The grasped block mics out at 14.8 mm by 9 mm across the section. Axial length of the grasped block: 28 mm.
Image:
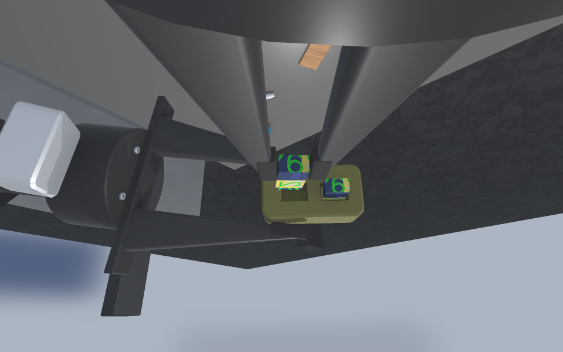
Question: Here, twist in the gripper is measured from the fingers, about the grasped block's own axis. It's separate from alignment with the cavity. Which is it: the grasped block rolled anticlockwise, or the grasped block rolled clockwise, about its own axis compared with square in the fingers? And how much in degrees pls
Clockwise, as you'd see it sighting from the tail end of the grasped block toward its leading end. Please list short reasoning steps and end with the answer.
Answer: Across its leading end, its midline runs from (274, 182) to (300, 182)
Square in the fingers, that would run from (274, 182) to (300, 182)
So it's rolled about 0°
Answer: 0°
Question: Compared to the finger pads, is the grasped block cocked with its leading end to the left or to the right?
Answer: left
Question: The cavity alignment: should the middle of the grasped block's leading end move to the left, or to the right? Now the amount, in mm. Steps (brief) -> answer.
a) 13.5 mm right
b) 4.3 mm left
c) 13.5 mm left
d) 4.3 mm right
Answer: Leading end at (287, 182), cavity at (294, 192)
Gap along the axis ≈ 27.4 mm
Pushed straight in, it lands at (287, 195)
Its miss has a component of 6.6 px to the left
Scale that way ≈ 1.53 px/mm
Offset = 6.6 / 1.53 = 4.3 mm
Answer: d
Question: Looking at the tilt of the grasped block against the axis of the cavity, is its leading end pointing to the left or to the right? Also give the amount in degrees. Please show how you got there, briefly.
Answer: Leading end at (287, 182)
20 mm back along its center line: (292, 169)
If it were straight, that would be at (288, 169)
The difference has a component of 3.7 px to the right
At about 1.99 px/mm, that's 3.7 / 1.99 = 1.9 mm
Its tail end leans asin(1.9 / 20) = 5° that way, so its leading end points to the left
Answer: left, 5°
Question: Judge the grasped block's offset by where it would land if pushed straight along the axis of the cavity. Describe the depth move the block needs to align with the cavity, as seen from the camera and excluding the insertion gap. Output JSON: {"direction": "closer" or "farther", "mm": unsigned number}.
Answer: {"direction": "farther", "mm": 2.7}
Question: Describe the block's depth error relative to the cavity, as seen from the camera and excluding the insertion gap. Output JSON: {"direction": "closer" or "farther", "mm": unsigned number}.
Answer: {"direction": "closer", "mm": 2.7}
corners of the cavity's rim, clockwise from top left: (280, 183), (307, 183), (307, 200), (281, 200)
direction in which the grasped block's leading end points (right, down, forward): [-0.09, 0.34, 0.94]
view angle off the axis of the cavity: 17°
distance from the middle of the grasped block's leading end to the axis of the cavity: 5.1 mm
